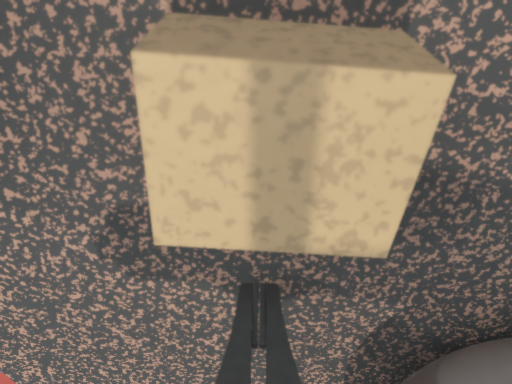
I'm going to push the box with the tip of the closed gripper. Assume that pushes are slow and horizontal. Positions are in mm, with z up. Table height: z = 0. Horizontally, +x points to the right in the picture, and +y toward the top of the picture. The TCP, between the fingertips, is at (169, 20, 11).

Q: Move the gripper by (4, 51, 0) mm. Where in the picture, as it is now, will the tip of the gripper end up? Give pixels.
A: (272, 167)

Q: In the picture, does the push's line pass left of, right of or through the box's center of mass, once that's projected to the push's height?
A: Through it

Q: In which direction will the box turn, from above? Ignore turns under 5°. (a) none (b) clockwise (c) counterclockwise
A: a

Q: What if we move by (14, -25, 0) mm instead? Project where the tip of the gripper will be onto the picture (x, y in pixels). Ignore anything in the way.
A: (293, 326)

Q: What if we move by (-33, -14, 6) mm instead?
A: (171, 321)
